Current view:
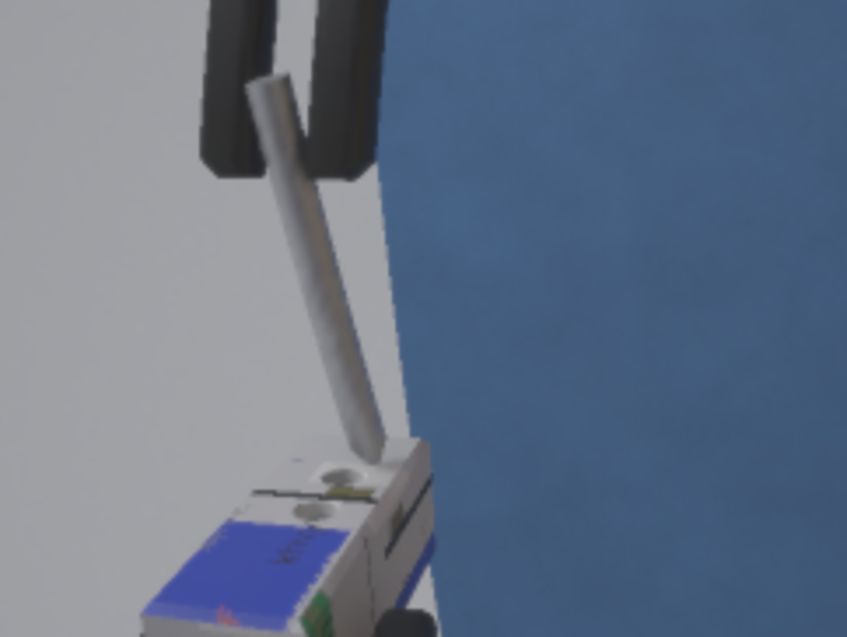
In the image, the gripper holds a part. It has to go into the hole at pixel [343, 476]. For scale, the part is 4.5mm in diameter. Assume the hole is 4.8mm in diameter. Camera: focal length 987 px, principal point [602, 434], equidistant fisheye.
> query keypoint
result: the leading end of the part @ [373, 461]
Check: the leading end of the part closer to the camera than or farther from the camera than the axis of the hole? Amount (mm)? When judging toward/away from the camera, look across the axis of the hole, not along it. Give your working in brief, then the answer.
Tip at [373, 461], hole at [343, 476]
Gap along the axis ≈ 0.9 mm
Pushed straight in, it lands at [374, 468]
Its miss has a component of 5.8 px farther from the camera
Scale that way ≈ 3.43 px/mm
Offset = 5.8 / 3.43 = 1.7 mm
So: 1.7 mm farther

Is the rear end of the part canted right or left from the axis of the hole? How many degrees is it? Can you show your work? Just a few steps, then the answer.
Tip at [373, 461]
30 mm back along its center line: [303, 218]
If it were straight, that would be at [360, 201]
The difference has a component of 57.3 px left
At about 9.49 px/mm, that's 57.3 / 9.49 = 6.0 mm
Its rear end leans asin(6.0 / 30) = 12° that way, so its tip points right
So: 12° left

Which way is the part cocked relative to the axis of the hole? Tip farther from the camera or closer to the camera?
Farther

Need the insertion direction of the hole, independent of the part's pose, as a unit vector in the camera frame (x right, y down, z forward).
[-0.02, 0.93, 0.36]

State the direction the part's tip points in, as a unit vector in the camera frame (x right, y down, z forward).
[0.14, 0.84, 0.53]

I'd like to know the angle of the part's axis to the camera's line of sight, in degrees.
60
